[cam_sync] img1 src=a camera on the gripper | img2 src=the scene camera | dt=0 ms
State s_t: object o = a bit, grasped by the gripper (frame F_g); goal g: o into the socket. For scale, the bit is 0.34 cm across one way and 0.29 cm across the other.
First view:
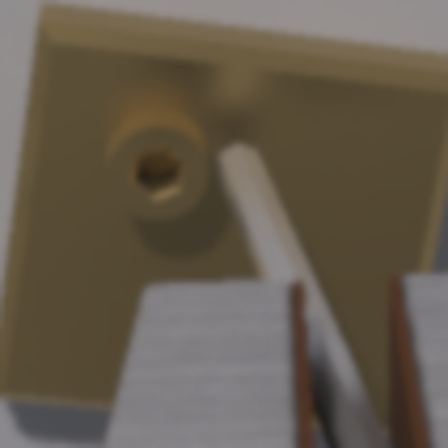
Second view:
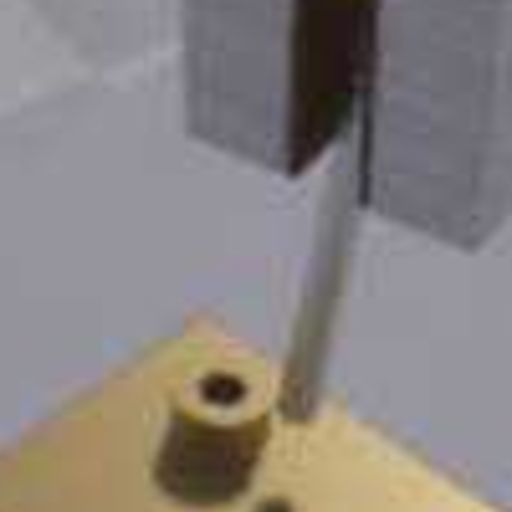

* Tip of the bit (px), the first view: (237, 161)
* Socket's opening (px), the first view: (158, 173)
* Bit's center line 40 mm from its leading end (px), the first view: (354, 436)
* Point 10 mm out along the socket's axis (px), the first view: (159, 225)
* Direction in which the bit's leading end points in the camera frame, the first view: [-0.25, -0.31, 0.92]
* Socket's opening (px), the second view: (223, 389)
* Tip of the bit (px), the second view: (297, 413)
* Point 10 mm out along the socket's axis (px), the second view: (231, 293)
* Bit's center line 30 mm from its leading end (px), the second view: (356, 149)
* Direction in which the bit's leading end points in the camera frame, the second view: [-0.07, 0.67, 0.74]
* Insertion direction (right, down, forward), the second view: [0.00, 0.74, 0.67]
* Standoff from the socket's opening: 0 mm
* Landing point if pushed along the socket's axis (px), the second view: (296, 416)
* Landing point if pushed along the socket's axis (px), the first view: (237, 160)

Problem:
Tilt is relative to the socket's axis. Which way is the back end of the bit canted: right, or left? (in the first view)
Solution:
It's canted right.

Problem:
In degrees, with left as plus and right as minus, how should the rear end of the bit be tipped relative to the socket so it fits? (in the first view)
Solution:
+7°

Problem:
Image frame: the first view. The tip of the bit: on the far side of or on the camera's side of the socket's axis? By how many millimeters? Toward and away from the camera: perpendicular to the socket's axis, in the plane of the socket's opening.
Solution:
0 mm

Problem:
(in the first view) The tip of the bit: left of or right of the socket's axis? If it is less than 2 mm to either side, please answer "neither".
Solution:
Right

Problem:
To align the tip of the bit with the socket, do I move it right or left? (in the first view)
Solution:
Left

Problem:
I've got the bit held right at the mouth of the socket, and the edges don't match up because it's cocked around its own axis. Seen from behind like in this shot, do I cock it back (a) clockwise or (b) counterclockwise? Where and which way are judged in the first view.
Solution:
a

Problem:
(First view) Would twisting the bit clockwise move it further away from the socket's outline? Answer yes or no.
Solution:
No

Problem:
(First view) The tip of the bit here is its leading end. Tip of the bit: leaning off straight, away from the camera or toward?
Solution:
Toward

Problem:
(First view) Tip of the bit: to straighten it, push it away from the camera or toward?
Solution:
Away

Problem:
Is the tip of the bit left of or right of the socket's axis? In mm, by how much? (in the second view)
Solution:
Right, 6 mm

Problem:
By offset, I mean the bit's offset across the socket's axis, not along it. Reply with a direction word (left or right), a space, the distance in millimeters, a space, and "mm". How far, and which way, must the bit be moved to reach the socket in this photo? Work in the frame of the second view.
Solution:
left 6 mm

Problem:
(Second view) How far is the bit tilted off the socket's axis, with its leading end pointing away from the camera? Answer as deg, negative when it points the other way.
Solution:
6
